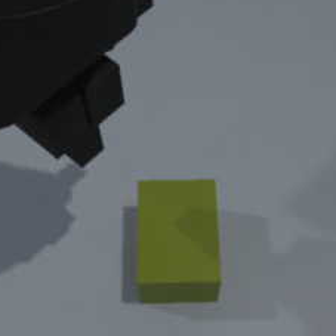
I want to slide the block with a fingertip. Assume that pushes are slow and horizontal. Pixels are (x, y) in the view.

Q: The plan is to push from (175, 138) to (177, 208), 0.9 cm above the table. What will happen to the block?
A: It slides along with almost no turn.
